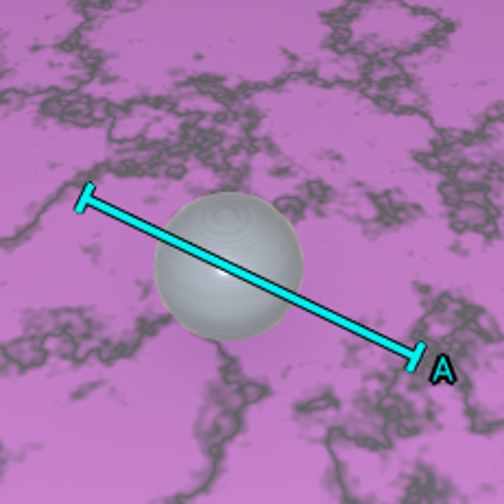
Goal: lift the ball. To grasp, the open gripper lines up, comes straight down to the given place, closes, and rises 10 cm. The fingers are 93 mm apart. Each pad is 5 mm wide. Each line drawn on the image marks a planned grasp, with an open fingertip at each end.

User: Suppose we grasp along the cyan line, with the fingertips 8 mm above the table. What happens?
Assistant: It's held firmly, and lifts cleanly.
